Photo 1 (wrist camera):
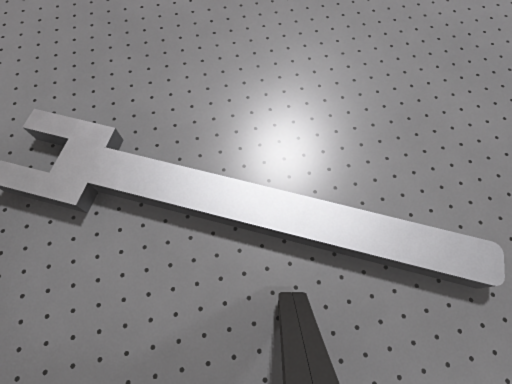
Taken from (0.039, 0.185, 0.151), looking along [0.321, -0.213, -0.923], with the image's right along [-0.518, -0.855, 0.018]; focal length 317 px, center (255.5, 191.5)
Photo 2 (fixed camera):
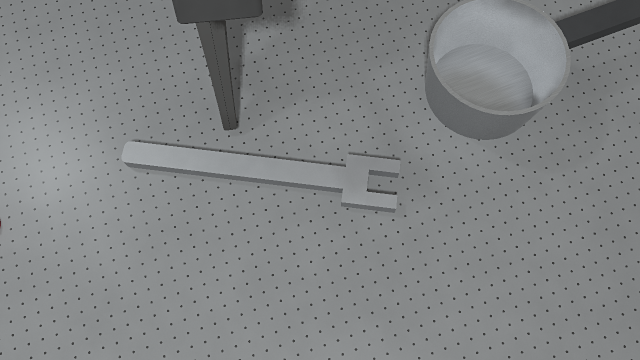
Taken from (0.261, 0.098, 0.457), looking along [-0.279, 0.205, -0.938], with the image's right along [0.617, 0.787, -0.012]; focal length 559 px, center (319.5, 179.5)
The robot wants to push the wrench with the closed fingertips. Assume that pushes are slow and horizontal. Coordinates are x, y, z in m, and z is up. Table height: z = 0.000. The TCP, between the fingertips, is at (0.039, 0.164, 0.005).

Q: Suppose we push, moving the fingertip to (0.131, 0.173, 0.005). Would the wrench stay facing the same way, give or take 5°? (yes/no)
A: yes

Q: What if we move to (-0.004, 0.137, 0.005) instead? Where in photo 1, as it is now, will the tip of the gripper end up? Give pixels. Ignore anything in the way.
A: (402, 353)

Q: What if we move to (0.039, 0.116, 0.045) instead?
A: (416, 215)
